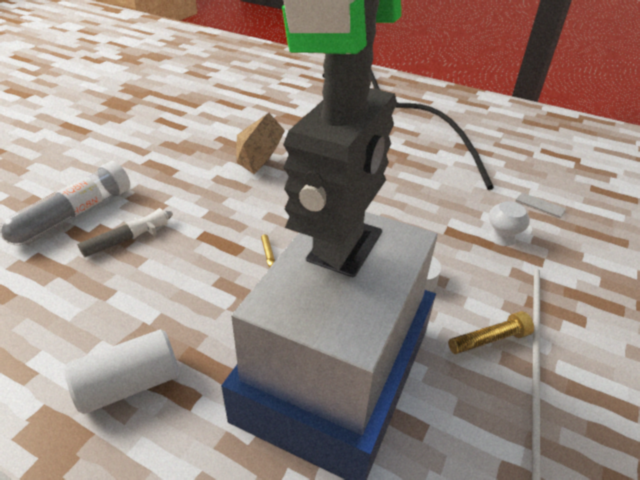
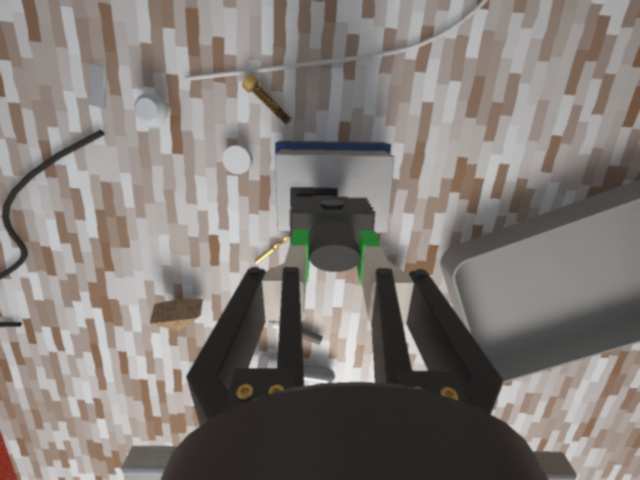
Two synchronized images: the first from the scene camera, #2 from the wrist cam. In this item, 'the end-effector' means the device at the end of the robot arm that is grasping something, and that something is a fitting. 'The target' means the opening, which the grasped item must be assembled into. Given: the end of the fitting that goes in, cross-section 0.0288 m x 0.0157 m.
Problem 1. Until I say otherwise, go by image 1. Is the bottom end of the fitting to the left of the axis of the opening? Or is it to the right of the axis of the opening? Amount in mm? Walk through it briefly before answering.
Leading end at (335, 247), opening at (345, 243)
Gap along the axis ≈ 7.2 mm
Pushed straight in, it lands at (335, 258)
Its miss has a component of 9.3 px to the left
Scale that way ≈ 2.05 px/mm
Offset = 9.3 / 2.05 = 4.5 mm
Answer: 4.5 mm left
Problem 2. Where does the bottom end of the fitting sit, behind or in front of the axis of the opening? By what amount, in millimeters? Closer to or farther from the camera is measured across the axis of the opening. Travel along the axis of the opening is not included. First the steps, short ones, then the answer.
Image 1: leading end at (335, 247), opening at (345, 243)
Image 2: leading end at (329, 205), opening at (313, 203)
Let g be the gap along the axis, d the offset away from image 1's camera, and s the offset to the right in image 1
s ≈ -4.5 mm
In image 1 it looks -2.4 mm out along the axis: 0.76 g + 0.65 d + 0.01 s = -2.4
In image 2 it looks 12.9 mm across the axis (right is positive): -0.9 d - 0.43 s = 12.9
Solving: g = 7.3 mm, d = -12.2 mm
Answer: 12.2 mm in front
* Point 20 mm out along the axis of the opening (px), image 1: (348, 210)
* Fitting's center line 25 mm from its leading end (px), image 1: (338, 204)
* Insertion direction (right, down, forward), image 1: [-0.03, 0.76, 0.65]
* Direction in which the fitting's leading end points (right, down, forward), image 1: [-0.03, 0.76, 0.65]
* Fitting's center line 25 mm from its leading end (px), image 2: (330, 213)
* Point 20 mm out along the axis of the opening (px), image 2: (313, 209)
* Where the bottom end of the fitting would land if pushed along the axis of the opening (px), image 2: (329, 203)
